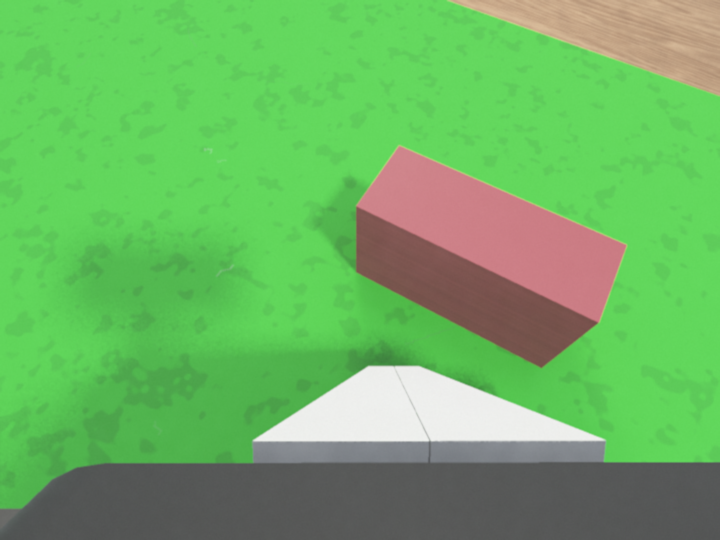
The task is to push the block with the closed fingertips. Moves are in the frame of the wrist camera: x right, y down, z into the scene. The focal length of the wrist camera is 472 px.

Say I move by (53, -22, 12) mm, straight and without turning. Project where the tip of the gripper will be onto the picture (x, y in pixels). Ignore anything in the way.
(575, 309)

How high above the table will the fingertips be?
28 mm

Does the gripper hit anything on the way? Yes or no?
Yes
